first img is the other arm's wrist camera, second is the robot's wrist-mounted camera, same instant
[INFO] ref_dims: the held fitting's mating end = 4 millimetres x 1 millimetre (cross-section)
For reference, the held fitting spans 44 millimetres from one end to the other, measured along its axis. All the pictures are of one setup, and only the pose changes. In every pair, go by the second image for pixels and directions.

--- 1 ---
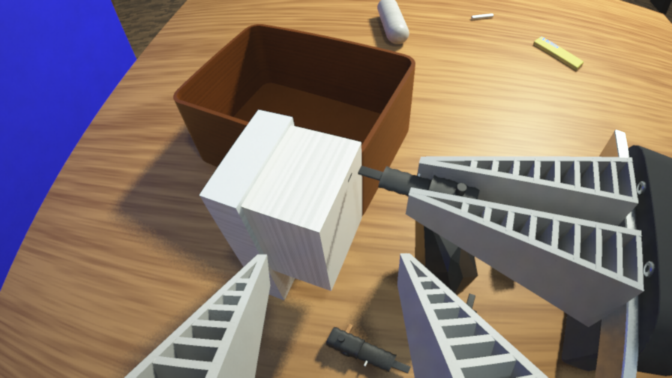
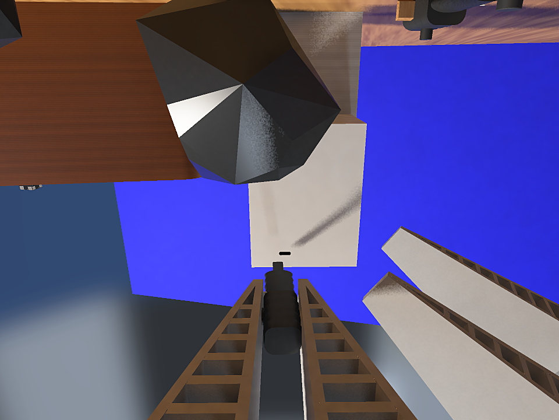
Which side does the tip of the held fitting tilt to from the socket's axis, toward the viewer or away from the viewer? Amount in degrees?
0°
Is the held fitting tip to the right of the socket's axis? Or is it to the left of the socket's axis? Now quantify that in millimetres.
3 mm left
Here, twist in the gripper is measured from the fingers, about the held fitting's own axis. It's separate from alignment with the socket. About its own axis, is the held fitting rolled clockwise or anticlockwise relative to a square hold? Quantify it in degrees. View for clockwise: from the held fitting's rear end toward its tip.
0°
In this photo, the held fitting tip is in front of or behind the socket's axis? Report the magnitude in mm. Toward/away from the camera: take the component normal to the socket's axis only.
3 mm behind

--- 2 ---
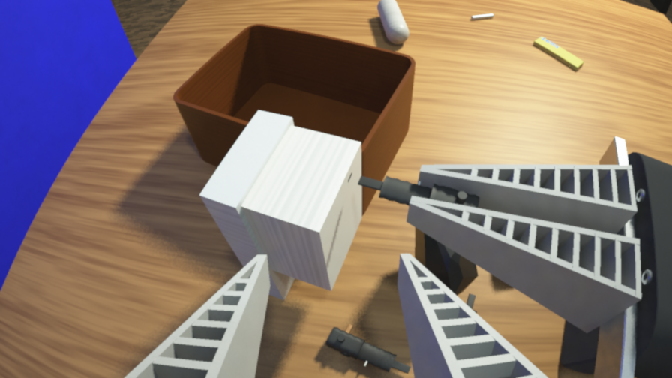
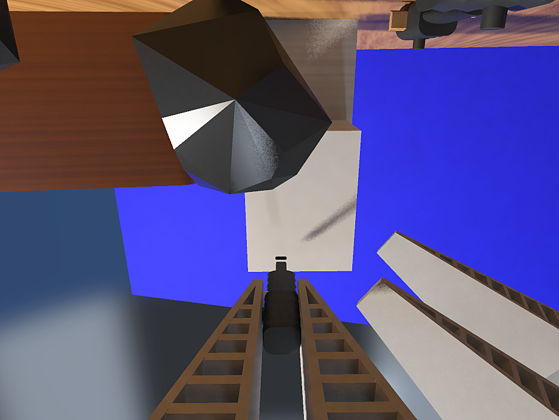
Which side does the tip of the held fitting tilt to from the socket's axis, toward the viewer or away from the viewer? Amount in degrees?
0°
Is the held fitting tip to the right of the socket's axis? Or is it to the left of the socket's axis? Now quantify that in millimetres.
0 mm
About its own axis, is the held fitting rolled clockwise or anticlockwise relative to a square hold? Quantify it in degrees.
0°
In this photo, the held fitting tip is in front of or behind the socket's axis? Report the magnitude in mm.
0 mm

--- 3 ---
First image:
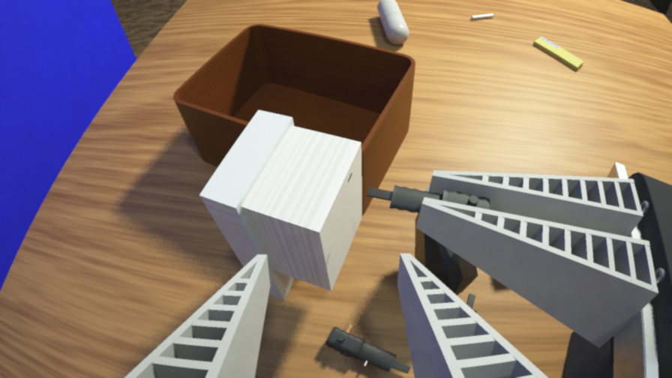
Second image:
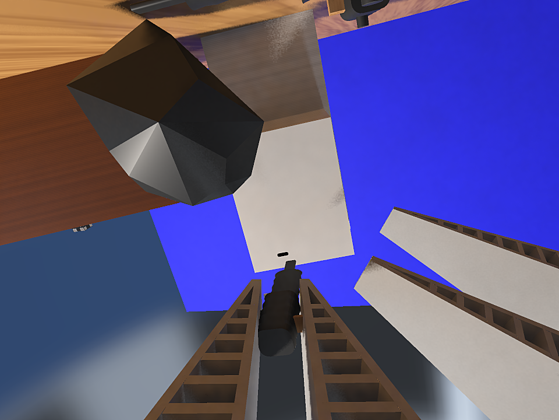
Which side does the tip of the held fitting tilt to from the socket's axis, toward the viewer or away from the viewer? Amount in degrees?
1° toward
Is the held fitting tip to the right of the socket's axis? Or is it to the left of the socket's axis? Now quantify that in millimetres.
3 mm right
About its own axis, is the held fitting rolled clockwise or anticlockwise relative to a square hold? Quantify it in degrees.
13° anticlockwise
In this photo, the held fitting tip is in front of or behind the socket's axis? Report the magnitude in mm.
1 mm in front

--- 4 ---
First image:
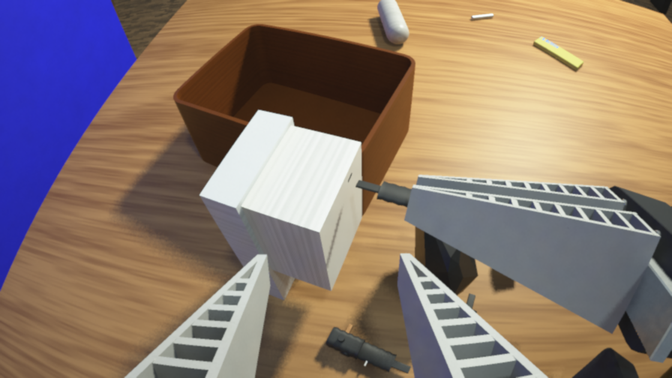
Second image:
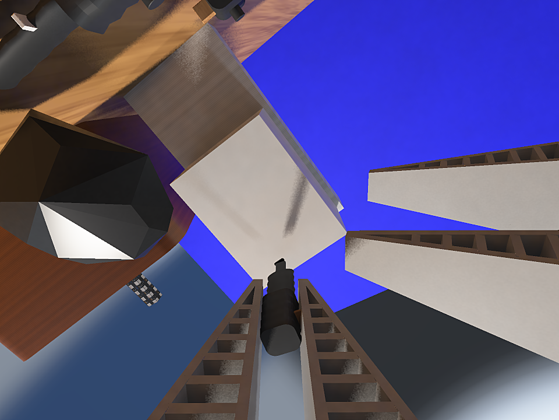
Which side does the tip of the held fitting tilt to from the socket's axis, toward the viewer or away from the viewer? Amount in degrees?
0°
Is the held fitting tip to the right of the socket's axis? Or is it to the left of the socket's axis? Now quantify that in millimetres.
1 mm right
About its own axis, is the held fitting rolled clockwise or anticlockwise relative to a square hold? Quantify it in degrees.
21° anticlockwise
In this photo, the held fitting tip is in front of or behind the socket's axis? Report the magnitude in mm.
1 mm in front
